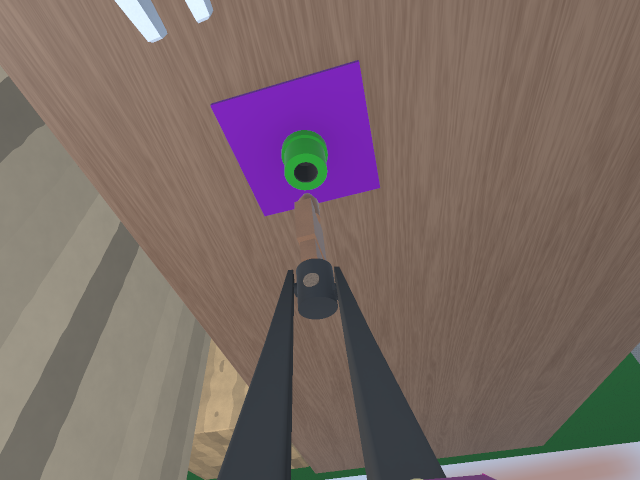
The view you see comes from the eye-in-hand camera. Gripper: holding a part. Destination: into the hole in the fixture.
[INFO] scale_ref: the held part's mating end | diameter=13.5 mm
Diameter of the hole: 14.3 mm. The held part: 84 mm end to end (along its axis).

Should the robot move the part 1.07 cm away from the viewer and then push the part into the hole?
No. That move goes the wrong way. Move the part 1.07 cm toward the viewer. Then push it straight in.

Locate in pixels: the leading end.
(307, 197)

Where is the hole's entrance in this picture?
(305, 172)

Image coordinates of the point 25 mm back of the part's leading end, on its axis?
(309, 223)

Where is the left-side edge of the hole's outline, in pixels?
(294, 173)

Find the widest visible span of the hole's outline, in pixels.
22

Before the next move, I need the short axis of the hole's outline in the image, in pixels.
19

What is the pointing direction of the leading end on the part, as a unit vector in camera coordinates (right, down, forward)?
[-0.09, -0.71, 0.70]

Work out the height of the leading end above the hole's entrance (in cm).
1.17

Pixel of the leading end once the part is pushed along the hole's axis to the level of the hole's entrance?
(306, 186)
